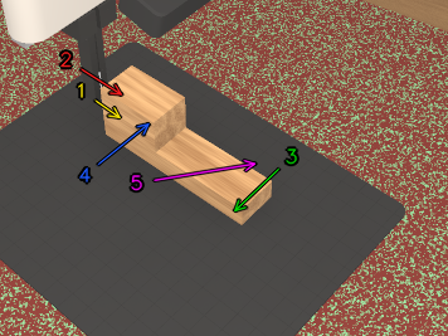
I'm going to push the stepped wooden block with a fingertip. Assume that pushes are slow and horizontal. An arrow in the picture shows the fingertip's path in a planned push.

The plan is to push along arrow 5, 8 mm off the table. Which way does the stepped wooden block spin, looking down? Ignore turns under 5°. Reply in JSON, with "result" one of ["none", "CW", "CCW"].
{"result": "CCW"}
